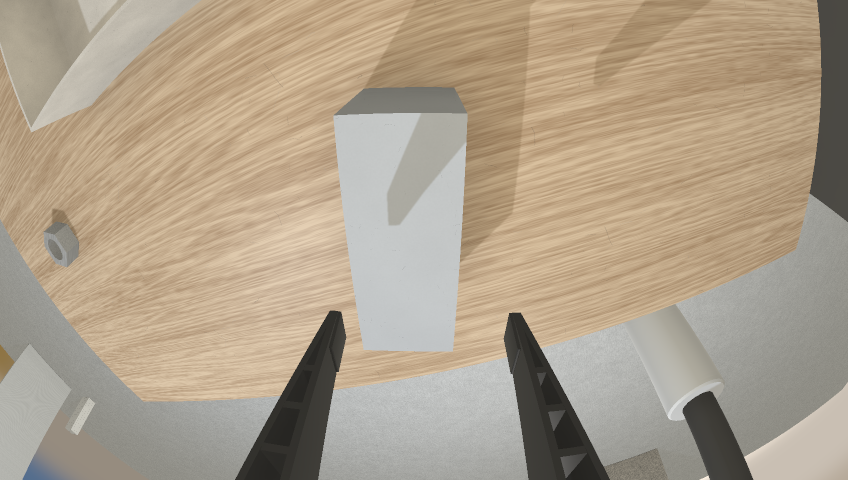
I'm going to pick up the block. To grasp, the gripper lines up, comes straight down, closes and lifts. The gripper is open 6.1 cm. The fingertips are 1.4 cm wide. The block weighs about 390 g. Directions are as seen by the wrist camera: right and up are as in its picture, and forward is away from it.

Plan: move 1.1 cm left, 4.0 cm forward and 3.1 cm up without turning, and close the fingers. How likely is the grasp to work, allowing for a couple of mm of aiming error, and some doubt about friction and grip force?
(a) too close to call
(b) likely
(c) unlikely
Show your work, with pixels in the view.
Open fingertips: [339, 241] and [466, 242]
Their height above the table: 5.6 cm
Way in: clear.
The fingers overlap it by 1.4 cm from their tips.
Width at the pads: 4.9 cm
Once gripped, the pads press on it head-on.
Weight: about 390 g
Center of mass: [407, 218], 0.1 cm horizontally from the middle of where it's gripped
The pads can hold that.
Answer: b

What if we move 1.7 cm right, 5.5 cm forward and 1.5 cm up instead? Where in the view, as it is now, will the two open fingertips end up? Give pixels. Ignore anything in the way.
[398, 272] and [514, 273]

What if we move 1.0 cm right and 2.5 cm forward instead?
[379, 312] and [516, 312]

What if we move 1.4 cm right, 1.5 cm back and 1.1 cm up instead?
[376, 302] and [557, 301]

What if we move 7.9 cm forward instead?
[373, 293] and [476, 294]

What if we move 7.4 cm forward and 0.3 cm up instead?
[371, 290] and [477, 291]

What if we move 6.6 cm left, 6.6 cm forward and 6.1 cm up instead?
[261, 191] and [361, 189]

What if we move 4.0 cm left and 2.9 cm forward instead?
[277, 306] and [404, 311]

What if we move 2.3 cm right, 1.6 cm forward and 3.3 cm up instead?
[406, 238] and [550, 239]
